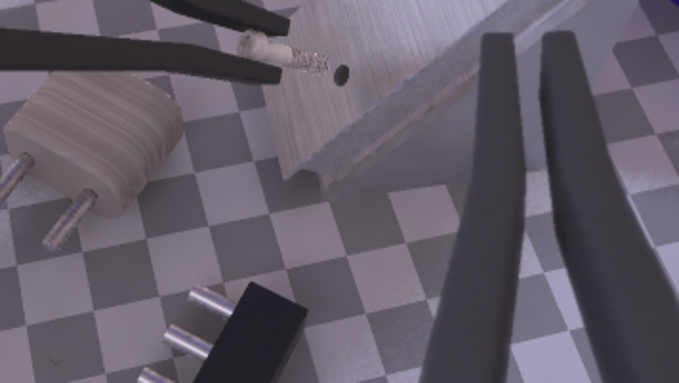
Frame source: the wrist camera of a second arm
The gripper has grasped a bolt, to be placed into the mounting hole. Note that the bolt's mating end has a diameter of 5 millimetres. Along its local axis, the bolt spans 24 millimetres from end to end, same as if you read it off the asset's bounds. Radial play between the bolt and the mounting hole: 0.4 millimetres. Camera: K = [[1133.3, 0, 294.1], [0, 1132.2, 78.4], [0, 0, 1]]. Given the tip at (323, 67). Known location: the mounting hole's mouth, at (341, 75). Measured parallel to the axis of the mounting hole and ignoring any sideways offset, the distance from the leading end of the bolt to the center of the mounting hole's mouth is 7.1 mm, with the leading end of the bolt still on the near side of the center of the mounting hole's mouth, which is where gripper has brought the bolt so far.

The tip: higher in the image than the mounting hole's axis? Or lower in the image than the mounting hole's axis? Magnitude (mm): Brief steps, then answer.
Tip at (323, 67), mounting hole at (341, 75)
Gap along the axis ≈ 7.1 mm
Pushed straight in, it lands at (345, 73)
Its miss has a component of 2.9 px toward the top of the picture
Scale that way ≈ 4.05 px/mm
Offset = 2.9 / 4.05 = 0.7 mm
Answer: 0.7 mm higher
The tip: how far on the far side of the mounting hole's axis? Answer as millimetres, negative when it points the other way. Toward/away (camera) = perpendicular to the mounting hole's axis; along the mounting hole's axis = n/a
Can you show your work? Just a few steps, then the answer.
Tip at (323, 67), mounting hole at (341, 75)
Gap along the axis ≈ 7.1 mm
Pushed straight in, it lands at (345, 73)
Its miss has a component of 2.8 px to the near side
Scale that way ≈ 2.6 px/mm
Offset = 2.8 / 2.6 = 1.1 mm
Answer: -1.1
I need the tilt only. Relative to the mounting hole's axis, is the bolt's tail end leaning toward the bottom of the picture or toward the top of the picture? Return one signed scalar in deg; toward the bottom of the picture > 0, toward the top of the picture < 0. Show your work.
Tip at (323, 67)
20 mm back along its center line: (258, 48)
If it were straight, that would be at (259, 47)
The difference has a component of 1.1 px toward the bottom of the picture
At about 4.31 px/mm, that's 1.1 / 4.31 = 0.3 mm
Its tail end leans asin(0.3 / 20) = 1° that way, so its tip points toward the top of the picture
Answer: 1
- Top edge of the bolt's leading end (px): (326, 57)
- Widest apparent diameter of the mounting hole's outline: 23 px
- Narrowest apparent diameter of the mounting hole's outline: 15 px
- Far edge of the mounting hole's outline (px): (334, 73)
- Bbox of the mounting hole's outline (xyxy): [333, 64, 349, 86]
